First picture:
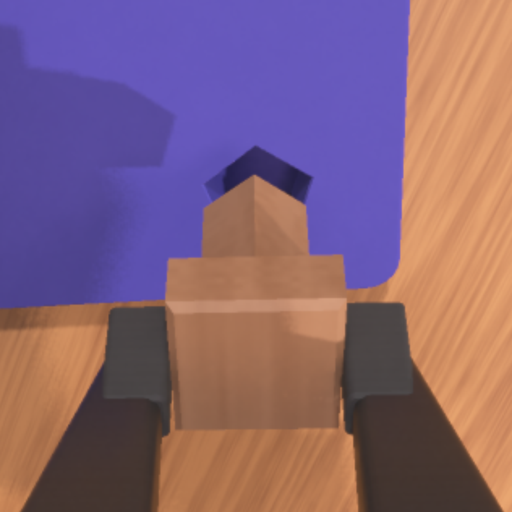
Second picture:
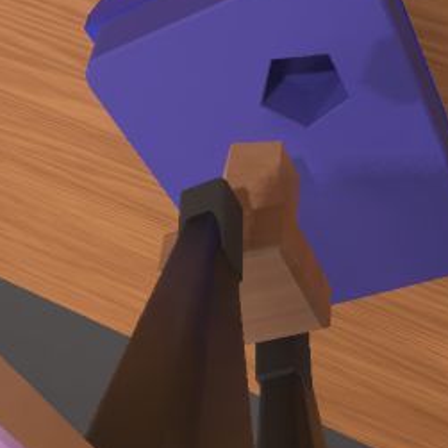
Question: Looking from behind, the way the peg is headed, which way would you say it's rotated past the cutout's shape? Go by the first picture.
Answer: Clockwise.
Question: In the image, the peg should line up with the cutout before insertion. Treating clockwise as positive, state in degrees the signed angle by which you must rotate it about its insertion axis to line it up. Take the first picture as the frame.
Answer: -3°
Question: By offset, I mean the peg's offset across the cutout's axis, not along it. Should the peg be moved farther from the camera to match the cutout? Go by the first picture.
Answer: Yes
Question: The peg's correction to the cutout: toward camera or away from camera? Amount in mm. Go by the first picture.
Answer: Away from camera, 7.8 mm.
